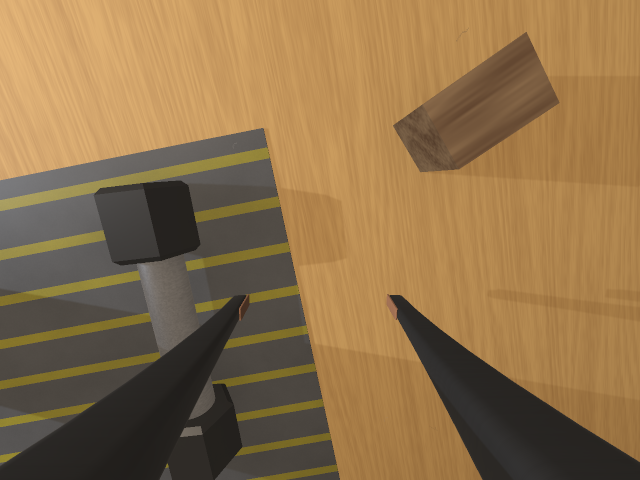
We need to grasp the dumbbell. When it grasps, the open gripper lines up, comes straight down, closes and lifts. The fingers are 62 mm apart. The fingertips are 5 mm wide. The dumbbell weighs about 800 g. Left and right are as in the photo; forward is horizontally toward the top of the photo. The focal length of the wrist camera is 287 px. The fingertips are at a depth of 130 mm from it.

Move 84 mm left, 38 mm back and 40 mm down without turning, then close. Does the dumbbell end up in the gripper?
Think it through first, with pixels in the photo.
Open fingertips: (129, 332) and (230, 331)
Their height above the table: 18 mm
Way in: clear.
The fingers overlap it by 14 mm from their tips.
Width at the pads: 24 mm
Once gripped, the pads press on it about 5° from head-on.
Weight: about 800 g
Center of mass: (178, 333), 1 mm horizontally from the middle of where it's gripped
The pads can hold that.
Answer: Yes.

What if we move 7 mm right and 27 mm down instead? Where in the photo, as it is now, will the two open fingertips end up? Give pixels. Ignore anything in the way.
(273, 279) and (387, 279)

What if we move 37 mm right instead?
(332, 299) and (468, 298)
